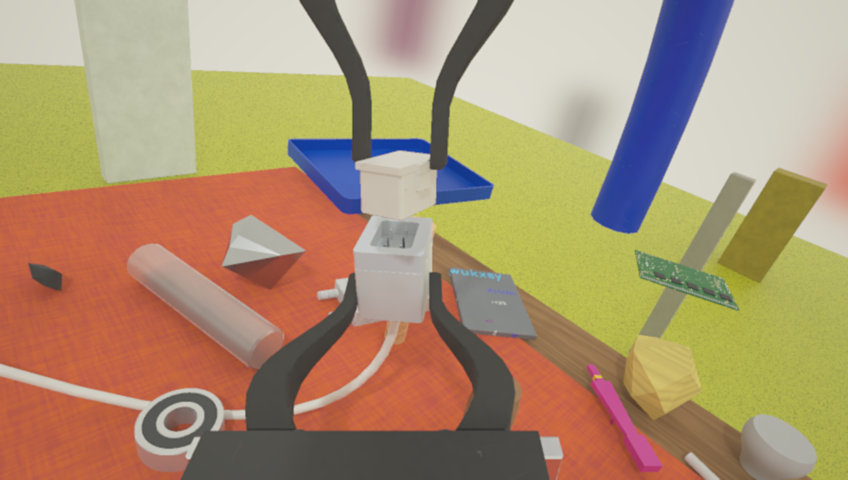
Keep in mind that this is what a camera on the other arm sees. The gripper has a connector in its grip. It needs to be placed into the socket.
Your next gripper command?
Tilt the connector's tail end 7° toward the viewer, pivoting on its leading end. Turn it 23° anticlockwise, as seen from its tail end. Shift the connector 1.7 mm to the left and 24.2 mm away from the viewer. Then push it straight in.
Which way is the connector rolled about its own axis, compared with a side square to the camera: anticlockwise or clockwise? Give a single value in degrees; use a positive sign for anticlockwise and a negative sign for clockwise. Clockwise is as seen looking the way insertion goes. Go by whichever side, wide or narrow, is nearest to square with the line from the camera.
-33
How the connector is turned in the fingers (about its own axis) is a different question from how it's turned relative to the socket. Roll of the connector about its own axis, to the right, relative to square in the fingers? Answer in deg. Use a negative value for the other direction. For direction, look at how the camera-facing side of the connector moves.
-23
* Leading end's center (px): (400, 208)
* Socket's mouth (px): (395, 233)
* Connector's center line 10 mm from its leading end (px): (399, 175)
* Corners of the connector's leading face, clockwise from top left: (359, 212), (399, 196), (437, 203), (401, 221)
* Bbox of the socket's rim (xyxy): [368, 220, 419, 248]
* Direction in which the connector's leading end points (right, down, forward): [-0.02, 0.93, 0.36]
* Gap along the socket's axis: 21.0 mm
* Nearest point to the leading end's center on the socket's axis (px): (394, 180)
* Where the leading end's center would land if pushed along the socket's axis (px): (401, 266)
